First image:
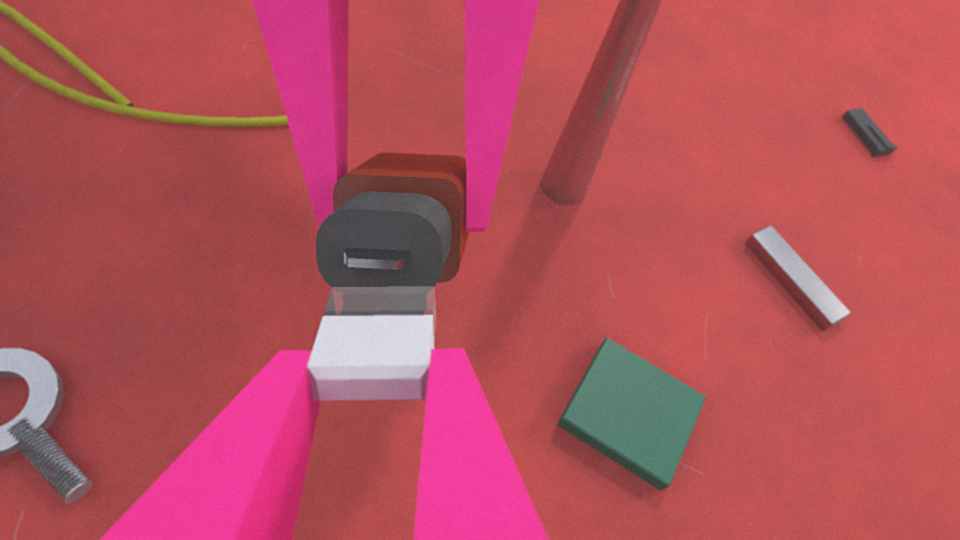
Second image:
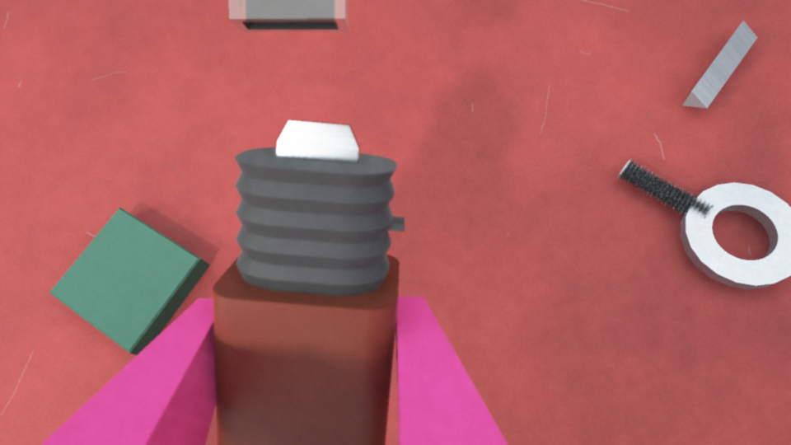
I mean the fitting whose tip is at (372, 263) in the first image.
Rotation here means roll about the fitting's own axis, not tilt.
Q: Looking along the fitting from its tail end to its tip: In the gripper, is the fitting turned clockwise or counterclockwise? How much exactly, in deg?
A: Counterclockwise, 2 deg
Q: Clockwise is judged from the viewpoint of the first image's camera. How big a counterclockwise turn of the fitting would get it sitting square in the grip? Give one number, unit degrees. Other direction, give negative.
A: 2
